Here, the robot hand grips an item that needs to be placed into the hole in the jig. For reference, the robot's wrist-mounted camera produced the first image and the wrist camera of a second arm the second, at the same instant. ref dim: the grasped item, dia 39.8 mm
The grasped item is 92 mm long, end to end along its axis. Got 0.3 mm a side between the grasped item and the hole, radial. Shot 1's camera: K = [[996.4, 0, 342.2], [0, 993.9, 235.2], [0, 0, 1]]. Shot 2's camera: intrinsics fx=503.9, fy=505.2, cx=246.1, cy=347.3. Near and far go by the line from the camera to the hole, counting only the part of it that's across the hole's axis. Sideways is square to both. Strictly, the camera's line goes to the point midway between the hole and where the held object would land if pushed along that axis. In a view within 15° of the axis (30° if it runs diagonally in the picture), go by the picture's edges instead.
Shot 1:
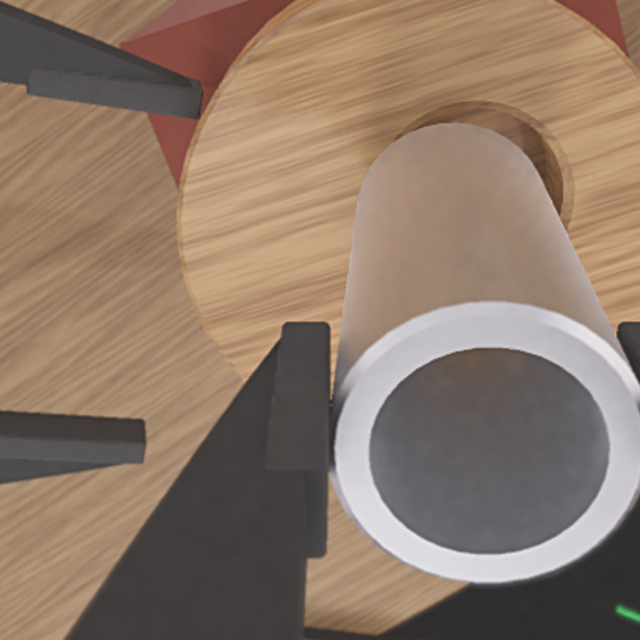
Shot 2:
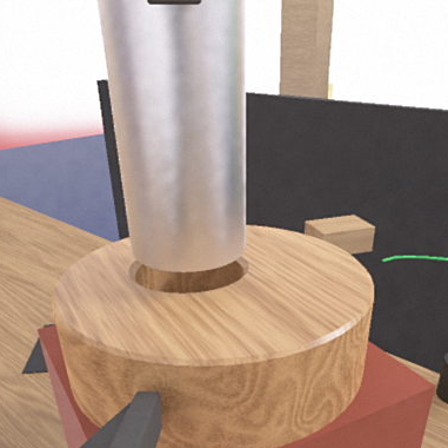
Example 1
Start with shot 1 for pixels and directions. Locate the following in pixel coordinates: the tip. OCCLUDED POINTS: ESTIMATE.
[451, 215]
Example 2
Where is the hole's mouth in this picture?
[472, 200]
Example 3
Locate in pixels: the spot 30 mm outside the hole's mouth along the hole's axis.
[492, 248]
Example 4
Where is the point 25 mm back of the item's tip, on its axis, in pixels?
[457, 258]
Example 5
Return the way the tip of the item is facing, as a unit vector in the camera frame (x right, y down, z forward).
[0.05, -0.34, 0.94]
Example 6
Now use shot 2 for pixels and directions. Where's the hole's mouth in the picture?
[189, 266]
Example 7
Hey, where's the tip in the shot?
[189, 246]
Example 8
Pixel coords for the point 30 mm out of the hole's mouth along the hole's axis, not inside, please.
[183, 184]
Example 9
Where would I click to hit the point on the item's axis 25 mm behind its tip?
[184, 173]
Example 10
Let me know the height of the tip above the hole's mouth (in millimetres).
10.2
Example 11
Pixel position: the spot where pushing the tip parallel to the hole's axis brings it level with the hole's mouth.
[191, 273]
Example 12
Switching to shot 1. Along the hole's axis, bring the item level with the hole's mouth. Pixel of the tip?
[446, 200]
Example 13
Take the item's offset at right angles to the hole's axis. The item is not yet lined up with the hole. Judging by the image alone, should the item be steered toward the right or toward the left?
Toward the right
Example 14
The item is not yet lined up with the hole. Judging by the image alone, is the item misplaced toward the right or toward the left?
Toward the left
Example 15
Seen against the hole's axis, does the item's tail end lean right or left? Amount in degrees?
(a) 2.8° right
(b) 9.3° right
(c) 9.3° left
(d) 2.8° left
d
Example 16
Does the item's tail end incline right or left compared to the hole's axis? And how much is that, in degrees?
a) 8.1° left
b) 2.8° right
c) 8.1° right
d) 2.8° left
d
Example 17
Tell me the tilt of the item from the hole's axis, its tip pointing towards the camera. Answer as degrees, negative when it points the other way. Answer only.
-1.2
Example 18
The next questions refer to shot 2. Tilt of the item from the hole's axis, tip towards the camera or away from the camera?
away
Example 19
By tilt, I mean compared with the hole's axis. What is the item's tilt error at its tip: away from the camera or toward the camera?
The tip is off by 3.1° away from the camera.
